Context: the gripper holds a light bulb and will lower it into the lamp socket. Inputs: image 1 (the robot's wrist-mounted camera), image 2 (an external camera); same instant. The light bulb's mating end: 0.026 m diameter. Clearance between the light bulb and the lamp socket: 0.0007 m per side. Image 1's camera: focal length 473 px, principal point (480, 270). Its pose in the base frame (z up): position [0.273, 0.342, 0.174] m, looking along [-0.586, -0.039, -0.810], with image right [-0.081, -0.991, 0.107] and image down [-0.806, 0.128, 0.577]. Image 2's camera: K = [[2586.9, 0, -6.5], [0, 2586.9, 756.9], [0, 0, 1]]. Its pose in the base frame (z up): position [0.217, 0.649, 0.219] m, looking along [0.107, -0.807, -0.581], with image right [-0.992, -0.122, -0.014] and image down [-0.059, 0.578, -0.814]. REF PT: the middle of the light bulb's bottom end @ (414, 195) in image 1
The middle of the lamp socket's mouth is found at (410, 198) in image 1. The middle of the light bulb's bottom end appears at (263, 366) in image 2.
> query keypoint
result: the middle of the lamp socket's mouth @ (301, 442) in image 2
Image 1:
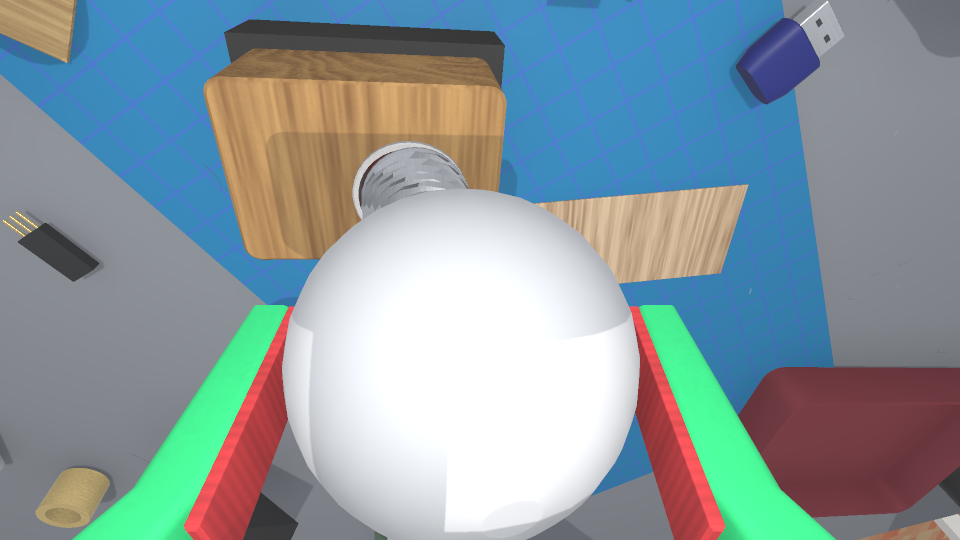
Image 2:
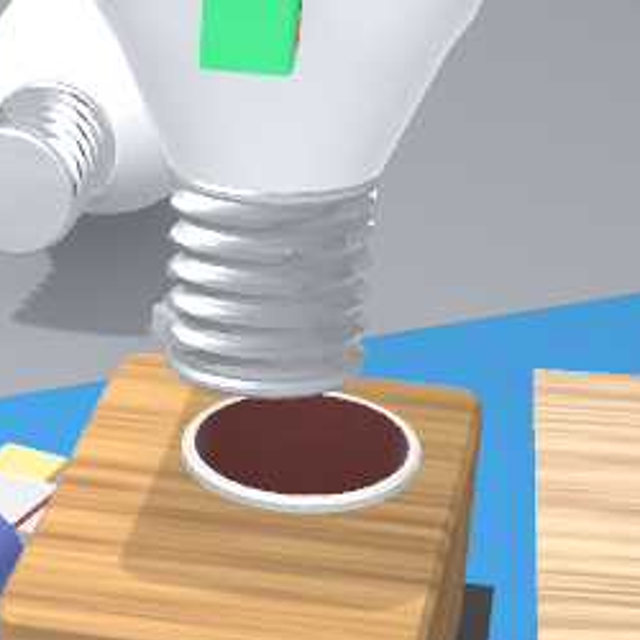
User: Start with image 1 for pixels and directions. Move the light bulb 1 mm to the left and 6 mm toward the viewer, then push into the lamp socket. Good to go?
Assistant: Not yet. That move goes the wrong way. Tilt the light bulb's back end 8° to the left, pivoting on its leading end. Move the light bulb 1 mm to the left and 6 mm away from the viewer. Then slide it straight in.
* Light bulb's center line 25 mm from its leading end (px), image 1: (430, 248)
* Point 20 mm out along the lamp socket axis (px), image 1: (409, 237)
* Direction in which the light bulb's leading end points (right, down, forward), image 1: [-0.24, -0.56, 0.79]
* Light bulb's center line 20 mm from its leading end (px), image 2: (271, 212)
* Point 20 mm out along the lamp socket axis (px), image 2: (310, 299)
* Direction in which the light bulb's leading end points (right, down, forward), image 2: [-0.01, 0.88, 0.47]
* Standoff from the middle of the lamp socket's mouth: 10 mm
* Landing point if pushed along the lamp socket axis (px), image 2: (259, 433)
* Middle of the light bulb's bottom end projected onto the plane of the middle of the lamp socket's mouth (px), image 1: (414, 178)
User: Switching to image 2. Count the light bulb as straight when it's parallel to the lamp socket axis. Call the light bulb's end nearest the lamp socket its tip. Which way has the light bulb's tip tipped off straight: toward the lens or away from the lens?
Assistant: Toward the lens, by 8°.
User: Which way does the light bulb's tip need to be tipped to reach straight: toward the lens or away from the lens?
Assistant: Away from the lens, by 8°.
